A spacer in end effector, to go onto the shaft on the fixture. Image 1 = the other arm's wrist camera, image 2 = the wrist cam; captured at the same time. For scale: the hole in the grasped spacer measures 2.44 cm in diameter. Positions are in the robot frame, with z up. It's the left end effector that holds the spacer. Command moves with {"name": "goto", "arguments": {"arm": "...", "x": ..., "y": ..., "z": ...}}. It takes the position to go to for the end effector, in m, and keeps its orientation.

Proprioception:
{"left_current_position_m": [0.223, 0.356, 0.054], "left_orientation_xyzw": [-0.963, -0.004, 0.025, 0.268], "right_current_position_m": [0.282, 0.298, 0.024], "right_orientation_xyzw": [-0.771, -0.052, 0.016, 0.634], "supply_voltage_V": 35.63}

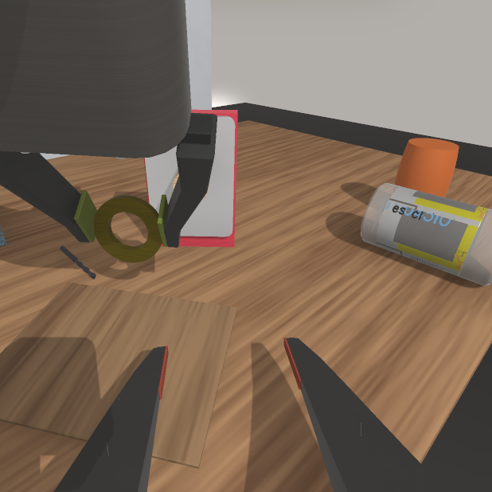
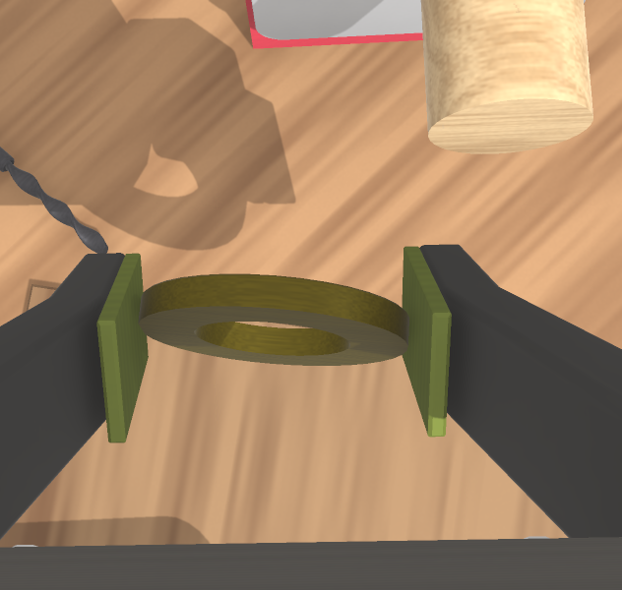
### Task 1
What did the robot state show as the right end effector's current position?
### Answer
[0.282, 0.298, 0.024]
